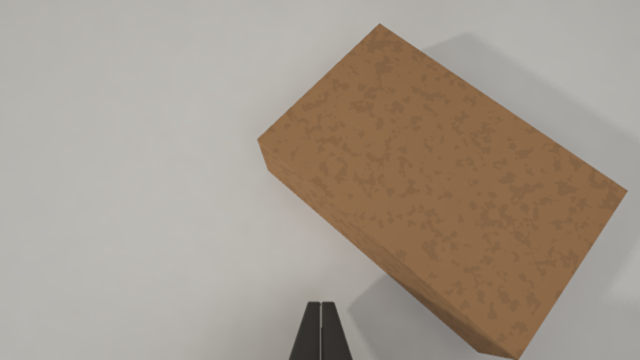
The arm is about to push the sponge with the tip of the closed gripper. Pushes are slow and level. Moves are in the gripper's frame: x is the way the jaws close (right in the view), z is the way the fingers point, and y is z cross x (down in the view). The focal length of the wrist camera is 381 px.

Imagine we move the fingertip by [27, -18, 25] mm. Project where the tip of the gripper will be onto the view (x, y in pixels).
[400, 218]

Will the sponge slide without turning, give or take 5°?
Yes.
